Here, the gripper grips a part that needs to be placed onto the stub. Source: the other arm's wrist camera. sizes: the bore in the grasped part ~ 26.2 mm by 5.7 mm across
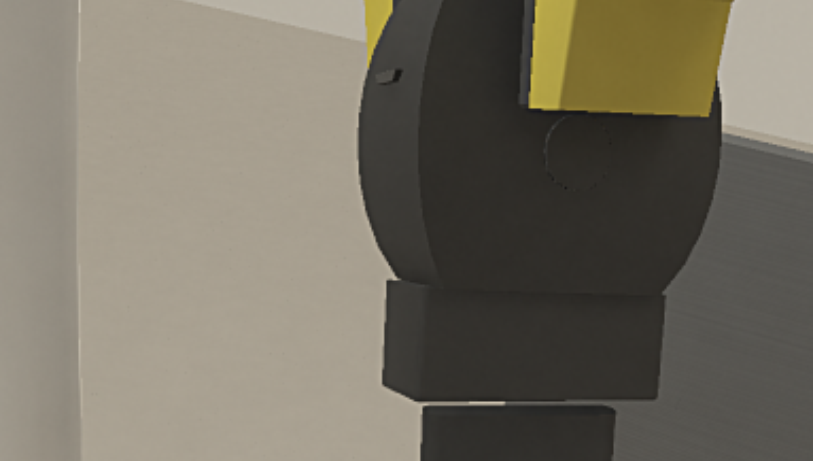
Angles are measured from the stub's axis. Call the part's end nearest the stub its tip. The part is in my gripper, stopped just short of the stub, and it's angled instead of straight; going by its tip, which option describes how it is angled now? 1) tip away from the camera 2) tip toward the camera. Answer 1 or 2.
2
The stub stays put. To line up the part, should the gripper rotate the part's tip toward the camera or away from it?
Rotate the tip 5.0° away from the camera.
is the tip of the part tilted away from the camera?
no
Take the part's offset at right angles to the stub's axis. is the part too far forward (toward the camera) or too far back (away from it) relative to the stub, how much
too far forward, 3.3 mm
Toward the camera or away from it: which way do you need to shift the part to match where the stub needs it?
Away
